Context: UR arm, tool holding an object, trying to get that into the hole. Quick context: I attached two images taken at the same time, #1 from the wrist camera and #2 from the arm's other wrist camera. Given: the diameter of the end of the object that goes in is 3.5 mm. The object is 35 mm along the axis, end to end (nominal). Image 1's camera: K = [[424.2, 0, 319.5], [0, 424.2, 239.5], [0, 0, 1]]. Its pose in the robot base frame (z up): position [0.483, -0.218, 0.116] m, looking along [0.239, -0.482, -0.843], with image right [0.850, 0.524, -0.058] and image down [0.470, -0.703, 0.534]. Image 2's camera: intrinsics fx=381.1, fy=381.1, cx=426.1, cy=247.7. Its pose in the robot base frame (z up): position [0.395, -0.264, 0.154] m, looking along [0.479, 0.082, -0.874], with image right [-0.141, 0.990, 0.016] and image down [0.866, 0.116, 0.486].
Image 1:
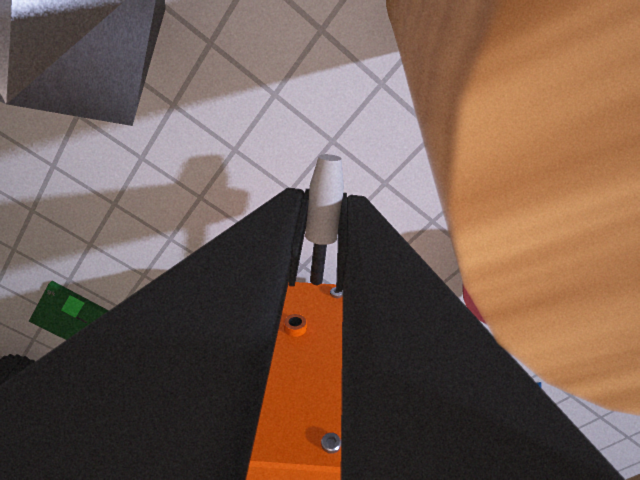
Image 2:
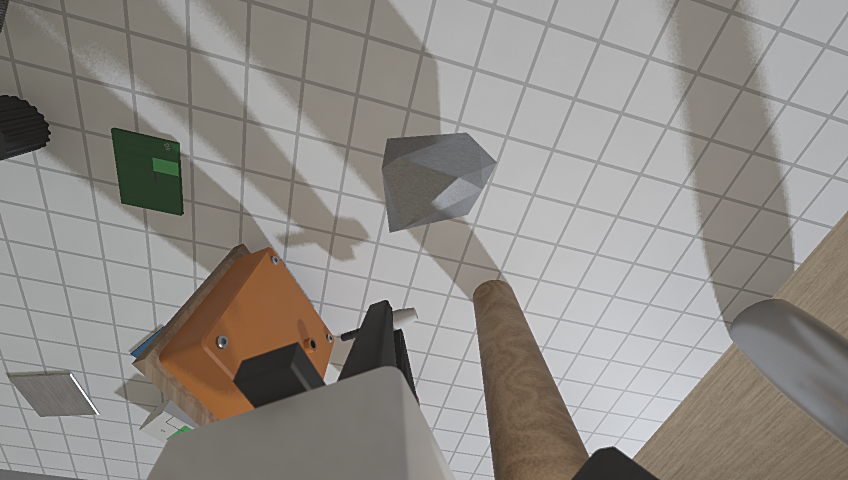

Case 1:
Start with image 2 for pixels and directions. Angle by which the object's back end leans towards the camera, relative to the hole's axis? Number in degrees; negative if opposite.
-6.8
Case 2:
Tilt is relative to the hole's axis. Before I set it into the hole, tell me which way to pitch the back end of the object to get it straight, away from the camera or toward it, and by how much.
Toward the camera by 6.8°
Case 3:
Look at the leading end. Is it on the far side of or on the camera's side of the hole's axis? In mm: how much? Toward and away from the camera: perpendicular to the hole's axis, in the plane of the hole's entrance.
far side, 7 mm
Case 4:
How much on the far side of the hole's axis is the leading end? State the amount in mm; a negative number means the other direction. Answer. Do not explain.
7
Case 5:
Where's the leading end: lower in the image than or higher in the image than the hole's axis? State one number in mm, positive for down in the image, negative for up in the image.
1
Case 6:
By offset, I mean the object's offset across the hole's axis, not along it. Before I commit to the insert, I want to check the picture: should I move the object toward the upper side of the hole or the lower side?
Move it toward the upper side in the picture.
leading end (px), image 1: [315, 282]
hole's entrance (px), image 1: [295, 321]
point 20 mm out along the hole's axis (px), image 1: [294, 262]
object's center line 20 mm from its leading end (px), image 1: [323, 215]
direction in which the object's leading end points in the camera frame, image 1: [-0.10, 0.89, 0.45]
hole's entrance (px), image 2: [312, 344]
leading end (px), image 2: [341, 338]
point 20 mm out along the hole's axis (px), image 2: [354, 330]
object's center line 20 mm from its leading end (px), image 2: [384, 324]
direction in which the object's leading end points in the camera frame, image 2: [-0.94, 0.32, 0.05]
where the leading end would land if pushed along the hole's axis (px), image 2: [321, 344]
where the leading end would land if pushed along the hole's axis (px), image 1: [315, 311]
